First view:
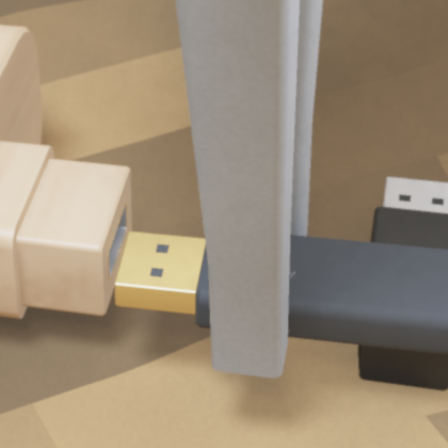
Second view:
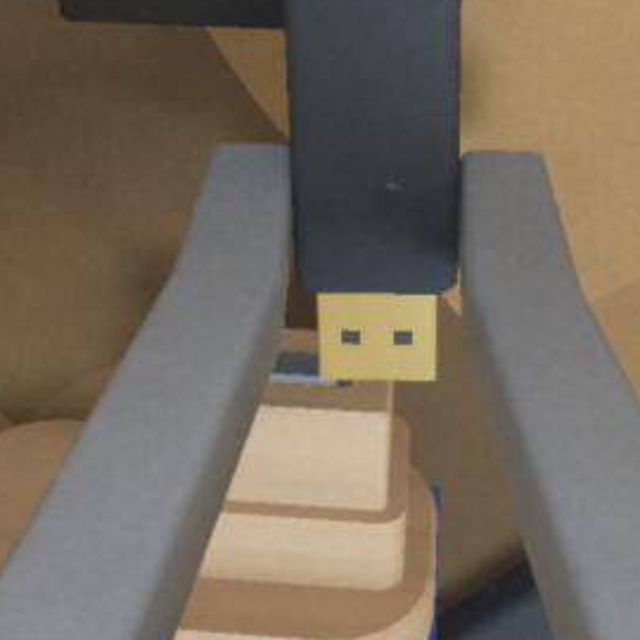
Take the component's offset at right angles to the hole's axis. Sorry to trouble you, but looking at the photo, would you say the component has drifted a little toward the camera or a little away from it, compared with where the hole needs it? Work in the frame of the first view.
toward

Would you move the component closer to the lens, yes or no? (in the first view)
No

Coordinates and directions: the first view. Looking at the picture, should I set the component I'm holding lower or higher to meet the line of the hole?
higher
